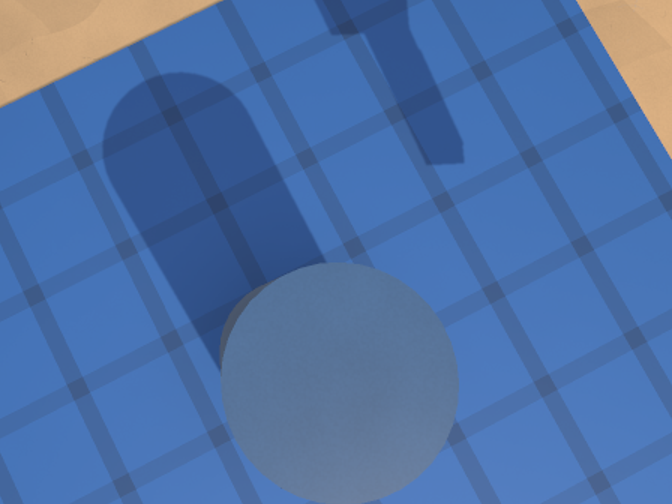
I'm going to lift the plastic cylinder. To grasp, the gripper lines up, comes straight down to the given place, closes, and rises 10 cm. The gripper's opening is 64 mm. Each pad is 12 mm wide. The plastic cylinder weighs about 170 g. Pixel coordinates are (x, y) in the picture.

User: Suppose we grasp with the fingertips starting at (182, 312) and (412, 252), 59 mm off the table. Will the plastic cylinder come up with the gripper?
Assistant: No.
